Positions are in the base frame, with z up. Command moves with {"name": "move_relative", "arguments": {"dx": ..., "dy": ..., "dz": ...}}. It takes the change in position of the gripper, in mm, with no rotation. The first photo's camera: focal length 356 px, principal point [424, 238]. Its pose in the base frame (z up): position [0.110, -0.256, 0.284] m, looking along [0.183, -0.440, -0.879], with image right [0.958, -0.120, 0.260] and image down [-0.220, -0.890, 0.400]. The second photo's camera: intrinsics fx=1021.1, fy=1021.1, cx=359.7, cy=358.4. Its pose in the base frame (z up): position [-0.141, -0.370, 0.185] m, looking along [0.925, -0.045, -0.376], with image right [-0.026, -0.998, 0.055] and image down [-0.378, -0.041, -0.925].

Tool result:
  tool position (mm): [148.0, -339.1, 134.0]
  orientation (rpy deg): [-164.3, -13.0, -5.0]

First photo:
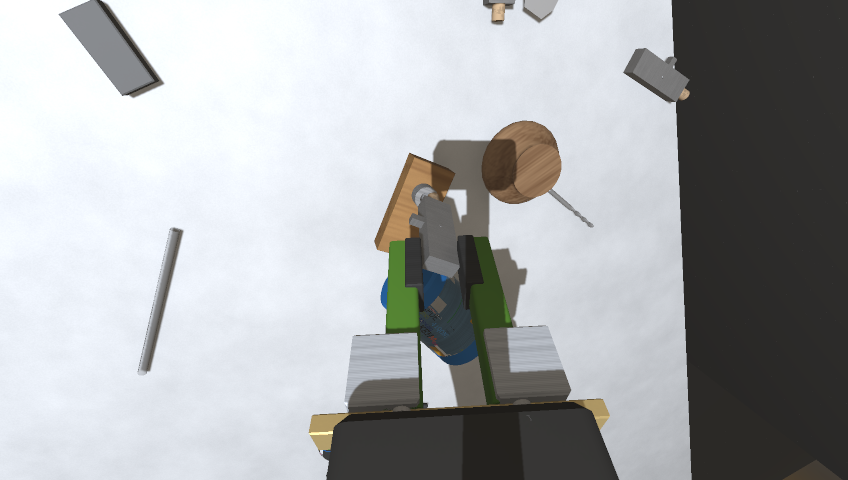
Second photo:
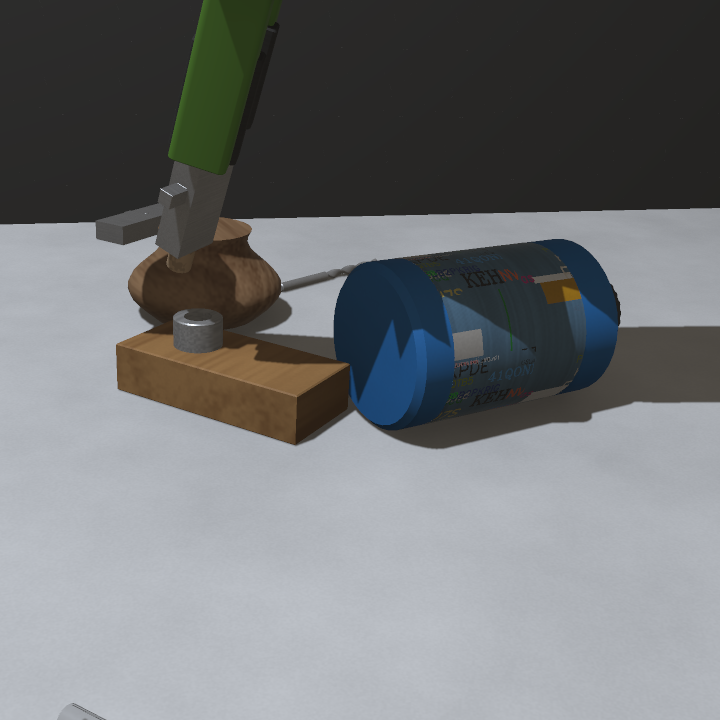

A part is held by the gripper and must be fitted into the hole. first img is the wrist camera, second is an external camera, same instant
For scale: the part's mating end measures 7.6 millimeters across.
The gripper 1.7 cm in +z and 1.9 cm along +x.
{"name": "move_relative", "arguments": {"dx": 19.0, "dy": 0.0, "dz": 17.0}}

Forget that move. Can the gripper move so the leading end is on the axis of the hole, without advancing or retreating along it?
{"name": "move_relative", "arguments": {"dx": -0.3, "dy": -5.9, "dz": 0.0}}

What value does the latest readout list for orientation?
[-164.3, -13.0, -5.0]
